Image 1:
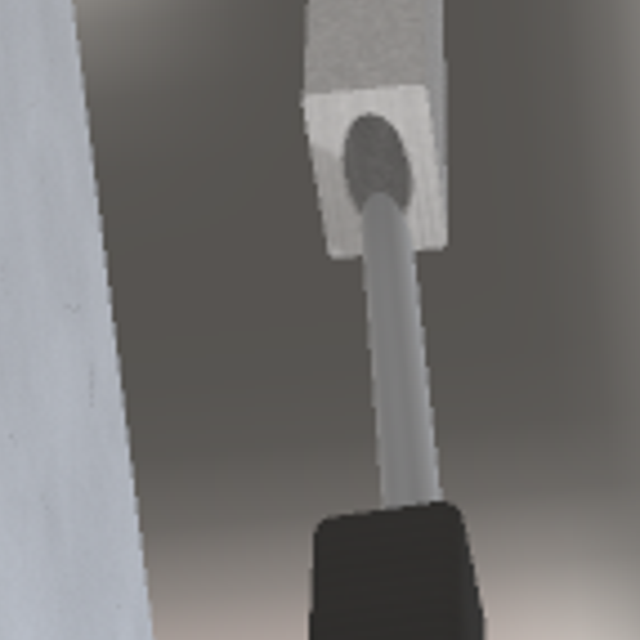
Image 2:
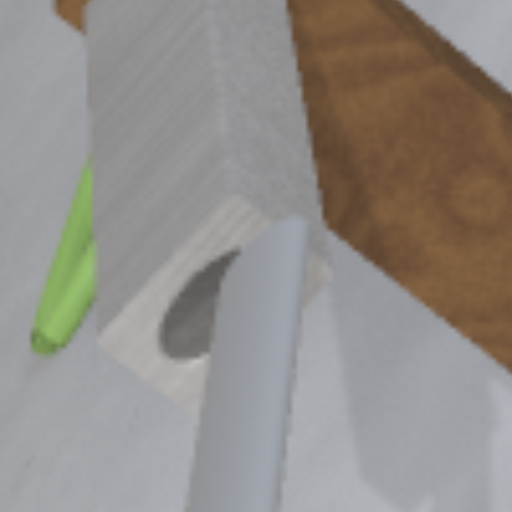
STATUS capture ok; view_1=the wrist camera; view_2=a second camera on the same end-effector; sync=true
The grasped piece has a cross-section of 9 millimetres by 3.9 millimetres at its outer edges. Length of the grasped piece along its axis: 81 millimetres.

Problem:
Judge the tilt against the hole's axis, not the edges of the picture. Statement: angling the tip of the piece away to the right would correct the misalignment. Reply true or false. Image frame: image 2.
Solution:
false

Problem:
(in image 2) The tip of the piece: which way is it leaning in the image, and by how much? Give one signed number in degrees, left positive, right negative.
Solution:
-7°

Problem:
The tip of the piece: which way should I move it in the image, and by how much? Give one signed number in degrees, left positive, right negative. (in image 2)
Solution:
7°

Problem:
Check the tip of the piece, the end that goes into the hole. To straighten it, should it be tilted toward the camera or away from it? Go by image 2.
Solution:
Away from it

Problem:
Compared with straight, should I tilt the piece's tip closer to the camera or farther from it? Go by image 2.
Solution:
Farther from the camera.

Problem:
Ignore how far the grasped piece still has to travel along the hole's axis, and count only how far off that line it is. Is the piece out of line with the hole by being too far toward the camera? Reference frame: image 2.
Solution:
Yes

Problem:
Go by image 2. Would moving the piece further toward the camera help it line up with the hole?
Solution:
No

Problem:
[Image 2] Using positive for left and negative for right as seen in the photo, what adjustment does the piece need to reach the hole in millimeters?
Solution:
+4 mm

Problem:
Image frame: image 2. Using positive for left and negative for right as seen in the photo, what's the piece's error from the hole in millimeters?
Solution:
-4 mm

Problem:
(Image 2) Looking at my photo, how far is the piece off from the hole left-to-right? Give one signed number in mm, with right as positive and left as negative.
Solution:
+4 mm
